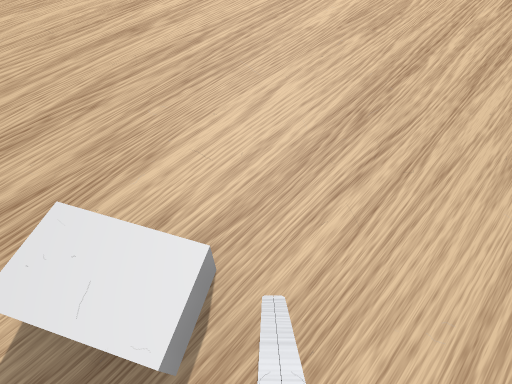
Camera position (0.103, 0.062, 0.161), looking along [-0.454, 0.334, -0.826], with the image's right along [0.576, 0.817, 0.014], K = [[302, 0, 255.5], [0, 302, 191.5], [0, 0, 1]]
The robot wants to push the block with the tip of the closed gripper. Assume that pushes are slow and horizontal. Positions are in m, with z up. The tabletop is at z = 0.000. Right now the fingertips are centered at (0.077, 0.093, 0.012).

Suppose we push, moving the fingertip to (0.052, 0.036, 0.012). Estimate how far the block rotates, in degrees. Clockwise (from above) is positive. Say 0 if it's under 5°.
18

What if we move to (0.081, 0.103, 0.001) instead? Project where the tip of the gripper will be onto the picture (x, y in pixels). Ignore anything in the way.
(292, 300)

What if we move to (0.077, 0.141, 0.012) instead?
(345, 247)

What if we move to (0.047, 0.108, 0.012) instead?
(262, 236)
